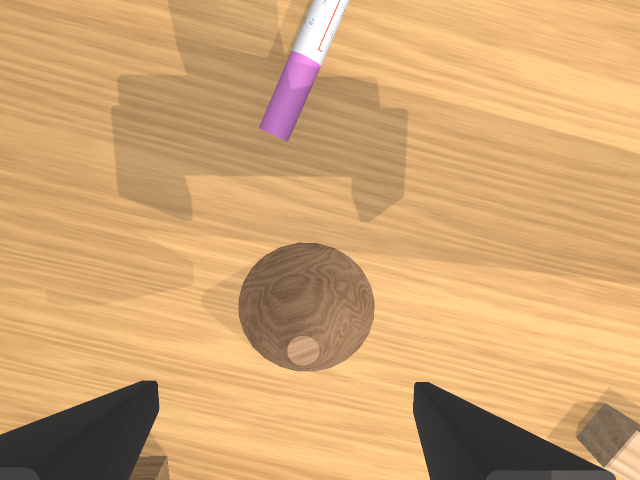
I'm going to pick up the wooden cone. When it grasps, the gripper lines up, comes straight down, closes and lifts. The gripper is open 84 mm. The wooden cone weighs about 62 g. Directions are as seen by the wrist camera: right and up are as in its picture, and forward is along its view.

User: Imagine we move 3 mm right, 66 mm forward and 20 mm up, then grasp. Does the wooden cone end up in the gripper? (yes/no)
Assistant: no

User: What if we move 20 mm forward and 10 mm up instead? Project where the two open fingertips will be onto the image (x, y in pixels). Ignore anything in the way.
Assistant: [178, 349] and [401, 351]

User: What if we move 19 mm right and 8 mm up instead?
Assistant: [216, 372] and [471, 374]
